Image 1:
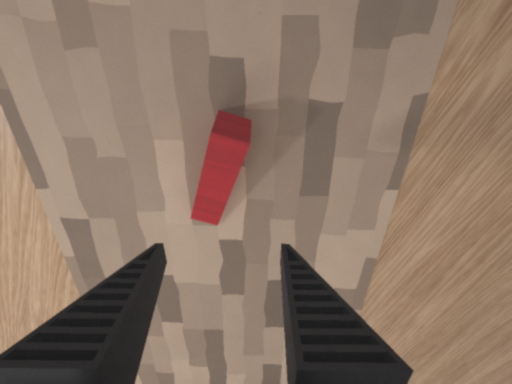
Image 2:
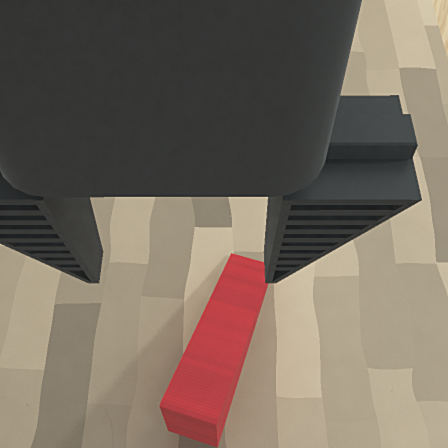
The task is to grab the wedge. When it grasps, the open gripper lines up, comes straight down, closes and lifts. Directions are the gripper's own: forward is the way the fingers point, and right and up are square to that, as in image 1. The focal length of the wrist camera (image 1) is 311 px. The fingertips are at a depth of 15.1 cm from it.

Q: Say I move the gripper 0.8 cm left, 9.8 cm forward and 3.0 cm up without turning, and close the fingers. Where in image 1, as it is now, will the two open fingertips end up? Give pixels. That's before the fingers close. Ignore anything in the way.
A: [182, 123] and [262, 123]

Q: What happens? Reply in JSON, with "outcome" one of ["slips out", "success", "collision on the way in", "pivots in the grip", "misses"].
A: {"outcome": "success"}
